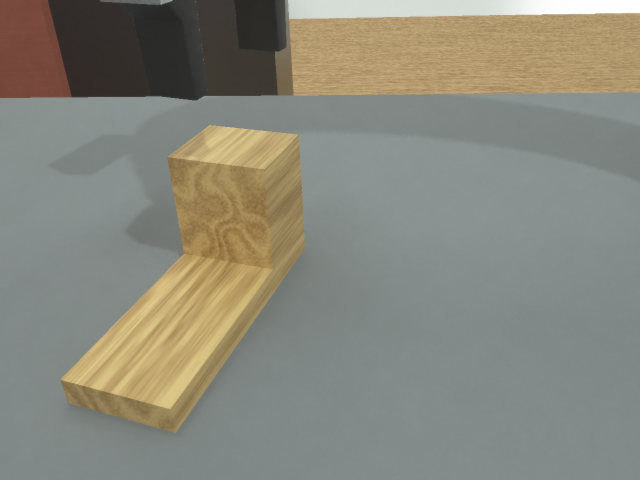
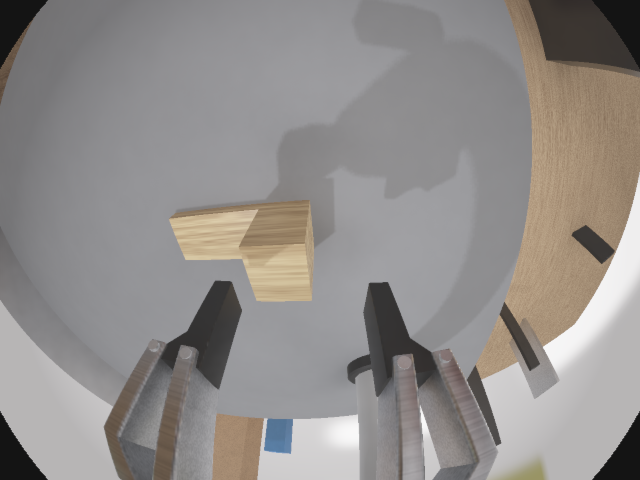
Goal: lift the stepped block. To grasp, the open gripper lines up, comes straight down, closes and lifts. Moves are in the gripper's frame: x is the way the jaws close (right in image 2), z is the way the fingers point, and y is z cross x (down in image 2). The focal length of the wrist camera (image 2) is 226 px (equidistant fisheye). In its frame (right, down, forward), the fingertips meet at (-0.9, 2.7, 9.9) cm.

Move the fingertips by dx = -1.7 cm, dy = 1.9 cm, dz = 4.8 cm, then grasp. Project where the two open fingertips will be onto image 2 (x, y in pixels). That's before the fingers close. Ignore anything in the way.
(239, 265) and (325, 266)

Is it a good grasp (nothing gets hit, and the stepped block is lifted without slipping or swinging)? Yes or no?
Yes

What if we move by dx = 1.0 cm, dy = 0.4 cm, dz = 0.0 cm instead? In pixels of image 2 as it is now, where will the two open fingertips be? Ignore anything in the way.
(259, 303) and (385, 303)

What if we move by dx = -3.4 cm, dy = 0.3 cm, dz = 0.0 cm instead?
(181, 296) and (290, 303)

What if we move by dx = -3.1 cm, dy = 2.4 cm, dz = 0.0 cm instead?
(200, 321) and (301, 329)

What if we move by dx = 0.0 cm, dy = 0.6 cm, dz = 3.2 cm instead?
(254, 264) and (356, 265)

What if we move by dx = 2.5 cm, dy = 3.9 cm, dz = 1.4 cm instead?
(297, 325) and (392, 322)

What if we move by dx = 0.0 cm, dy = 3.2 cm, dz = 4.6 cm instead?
(265, 280) and (350, 281)

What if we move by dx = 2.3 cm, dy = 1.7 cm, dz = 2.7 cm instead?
(293, 284) and (393, 283)

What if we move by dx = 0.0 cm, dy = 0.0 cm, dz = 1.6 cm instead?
(245, 274) and (361, 275)
